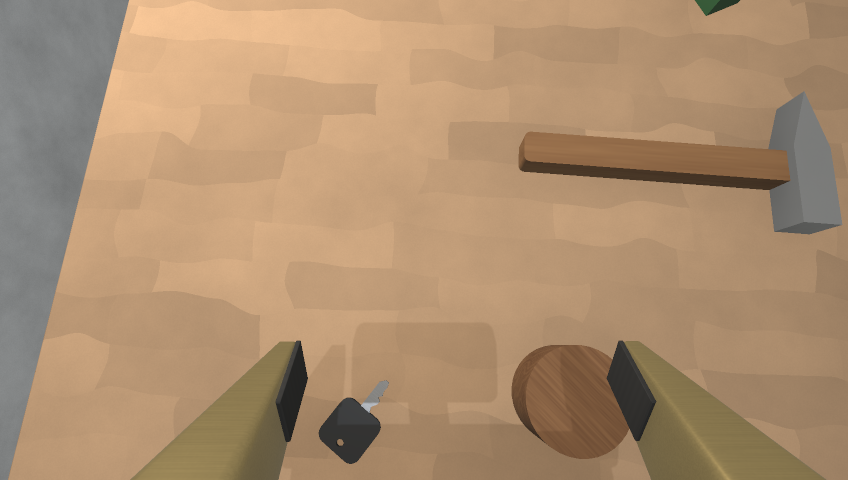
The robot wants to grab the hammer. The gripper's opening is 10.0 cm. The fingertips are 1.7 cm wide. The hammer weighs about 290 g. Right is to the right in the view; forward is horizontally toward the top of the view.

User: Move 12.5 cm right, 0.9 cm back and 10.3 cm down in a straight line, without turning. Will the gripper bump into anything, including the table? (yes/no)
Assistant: yes
